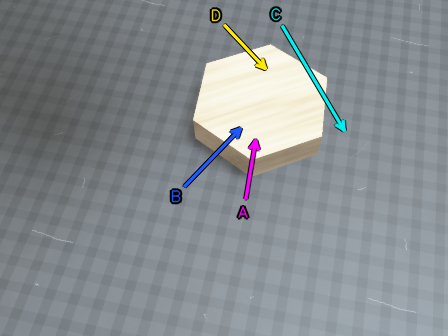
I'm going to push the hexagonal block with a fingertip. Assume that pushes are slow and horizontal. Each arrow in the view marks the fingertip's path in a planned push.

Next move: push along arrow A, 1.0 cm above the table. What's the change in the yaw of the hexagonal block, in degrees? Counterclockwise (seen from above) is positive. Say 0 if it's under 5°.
0
